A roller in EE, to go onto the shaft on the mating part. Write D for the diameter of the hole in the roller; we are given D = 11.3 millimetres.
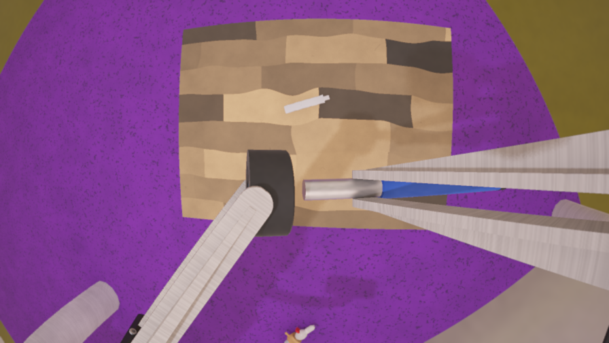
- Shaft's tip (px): [303, 189]
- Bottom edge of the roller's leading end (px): [287, 235]
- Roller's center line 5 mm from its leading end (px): [275, 193]
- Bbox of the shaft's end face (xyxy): [301, 179, 305, 200]
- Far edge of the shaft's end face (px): [302, 190]
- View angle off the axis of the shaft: 80°
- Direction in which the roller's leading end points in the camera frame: [0.97, 0.00, 0.24]
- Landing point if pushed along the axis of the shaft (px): [304, 192]
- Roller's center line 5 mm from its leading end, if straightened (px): [275, 193]
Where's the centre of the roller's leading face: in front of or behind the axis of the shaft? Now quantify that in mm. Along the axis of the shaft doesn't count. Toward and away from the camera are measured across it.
Hard to tell from this view: somewhere between 7.0 mm in front and 5.0 mm behind. I'd look again from closer, or from another side.
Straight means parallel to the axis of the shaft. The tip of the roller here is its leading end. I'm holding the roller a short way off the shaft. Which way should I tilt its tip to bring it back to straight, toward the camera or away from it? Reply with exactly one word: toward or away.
toward
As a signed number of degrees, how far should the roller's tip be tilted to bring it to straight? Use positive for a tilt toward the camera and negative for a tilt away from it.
+4°
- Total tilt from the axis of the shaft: 4°
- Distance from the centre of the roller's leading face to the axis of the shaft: 1.6 mm
